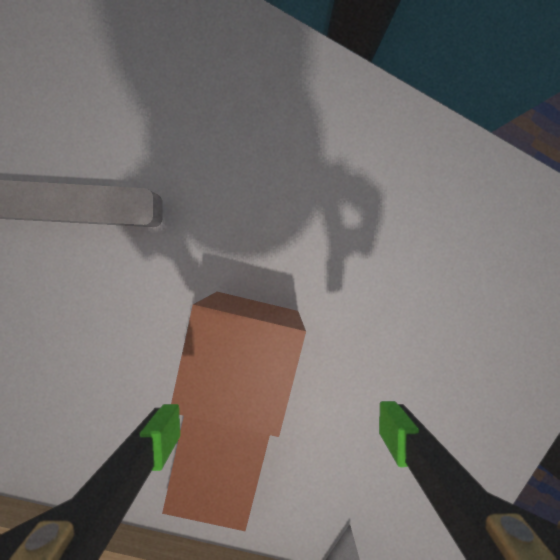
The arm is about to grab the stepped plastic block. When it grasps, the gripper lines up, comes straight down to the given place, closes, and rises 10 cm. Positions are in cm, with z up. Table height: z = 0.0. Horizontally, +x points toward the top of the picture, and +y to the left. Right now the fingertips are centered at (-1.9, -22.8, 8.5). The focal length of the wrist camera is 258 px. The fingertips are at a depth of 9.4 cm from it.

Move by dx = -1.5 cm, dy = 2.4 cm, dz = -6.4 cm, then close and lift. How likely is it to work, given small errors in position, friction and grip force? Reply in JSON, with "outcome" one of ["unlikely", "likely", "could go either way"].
{"outcome": "likely"}
